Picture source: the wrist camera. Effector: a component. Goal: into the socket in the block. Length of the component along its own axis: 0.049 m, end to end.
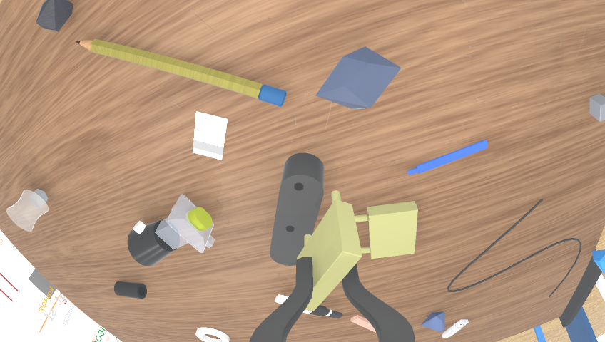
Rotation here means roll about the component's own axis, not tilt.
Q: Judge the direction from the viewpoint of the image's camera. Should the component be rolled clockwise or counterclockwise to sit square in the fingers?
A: counterclockwise
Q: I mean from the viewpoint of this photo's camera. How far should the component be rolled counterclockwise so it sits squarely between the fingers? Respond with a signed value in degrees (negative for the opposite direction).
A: +30
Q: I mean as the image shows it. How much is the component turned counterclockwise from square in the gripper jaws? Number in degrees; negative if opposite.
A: -30
